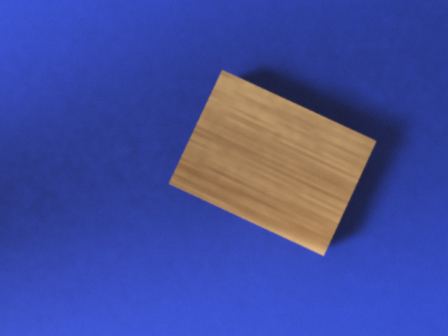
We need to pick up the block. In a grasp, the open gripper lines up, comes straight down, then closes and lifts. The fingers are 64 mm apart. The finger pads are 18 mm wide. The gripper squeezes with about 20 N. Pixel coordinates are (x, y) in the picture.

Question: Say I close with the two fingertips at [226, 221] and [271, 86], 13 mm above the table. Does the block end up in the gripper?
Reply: Yes.
